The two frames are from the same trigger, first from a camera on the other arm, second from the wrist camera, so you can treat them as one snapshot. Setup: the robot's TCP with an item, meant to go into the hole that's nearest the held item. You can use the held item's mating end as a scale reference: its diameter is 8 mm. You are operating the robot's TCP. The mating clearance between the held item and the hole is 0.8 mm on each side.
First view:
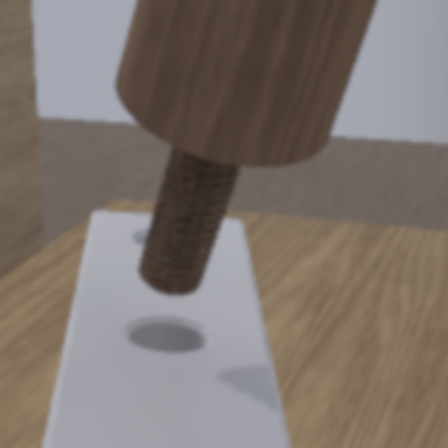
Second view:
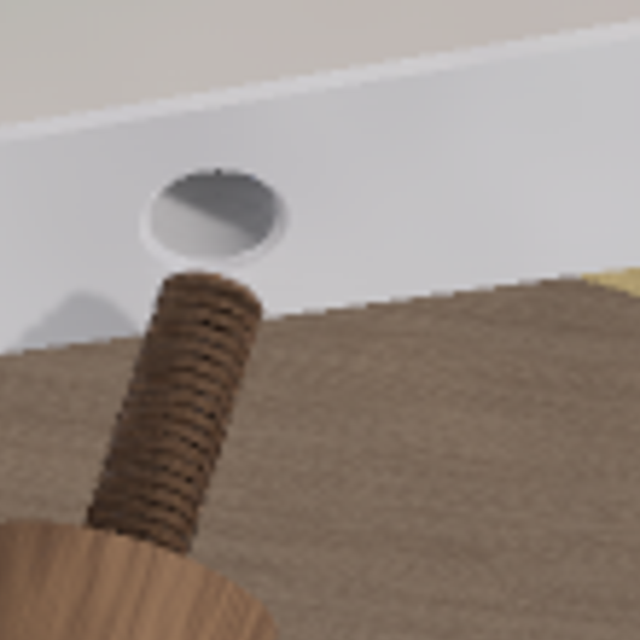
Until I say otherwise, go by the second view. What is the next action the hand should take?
Tilt the item's back end 17 degrees right and 12 degrees towards the camera, pivoting on its tip. Then push it straight in.
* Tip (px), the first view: (169, 276)
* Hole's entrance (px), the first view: (168, 333)
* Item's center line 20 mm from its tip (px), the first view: (213, 134)
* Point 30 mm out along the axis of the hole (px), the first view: (187, 85)
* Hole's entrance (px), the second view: (212, 223)
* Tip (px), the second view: (212, 297)
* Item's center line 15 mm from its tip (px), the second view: (153, 481)
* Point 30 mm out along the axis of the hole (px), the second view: (221, 556)
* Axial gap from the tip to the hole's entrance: 0.75 cm
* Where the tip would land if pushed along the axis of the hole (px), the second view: (210, 219)
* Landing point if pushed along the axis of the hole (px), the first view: (164, 333)
